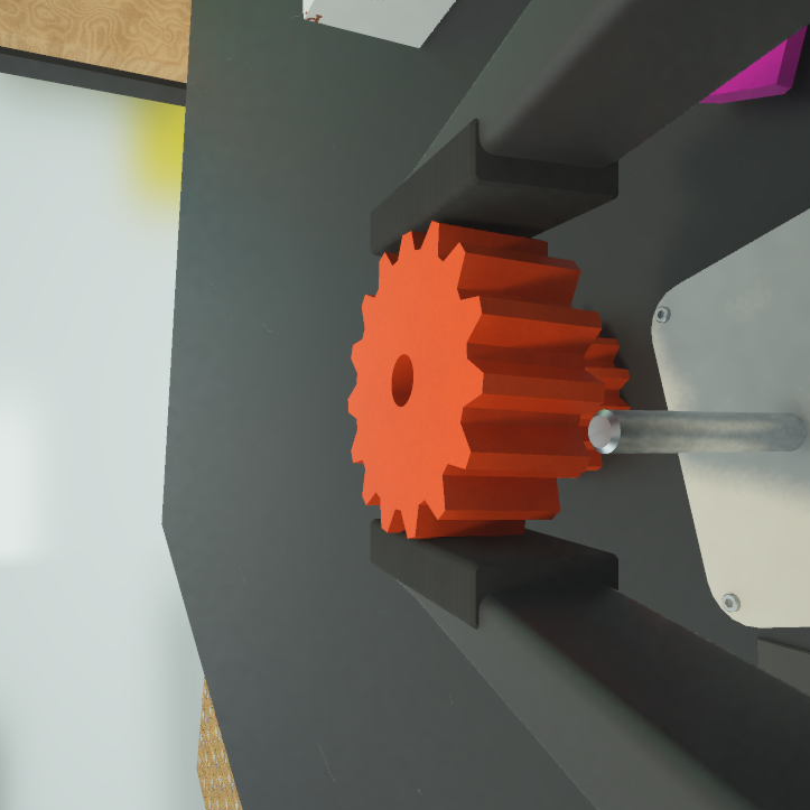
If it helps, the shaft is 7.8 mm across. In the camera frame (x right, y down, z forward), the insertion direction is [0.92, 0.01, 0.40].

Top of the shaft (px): [599, 431]
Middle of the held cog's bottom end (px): [504, 388]
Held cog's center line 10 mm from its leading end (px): [450, 384]
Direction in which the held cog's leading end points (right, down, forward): [0.93, 0.05, 0.36]
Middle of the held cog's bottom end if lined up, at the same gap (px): [505, 431]
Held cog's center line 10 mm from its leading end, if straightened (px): [452, 387]
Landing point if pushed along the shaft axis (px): [598, 391]
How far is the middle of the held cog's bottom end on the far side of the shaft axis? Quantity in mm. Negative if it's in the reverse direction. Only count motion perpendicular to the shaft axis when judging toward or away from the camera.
+0.5
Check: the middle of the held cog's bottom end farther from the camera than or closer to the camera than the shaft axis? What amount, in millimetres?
0.5 mm farther
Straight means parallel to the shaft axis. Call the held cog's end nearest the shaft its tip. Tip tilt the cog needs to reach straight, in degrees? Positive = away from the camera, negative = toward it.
+2°
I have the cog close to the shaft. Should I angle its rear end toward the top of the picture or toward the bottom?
Bottom
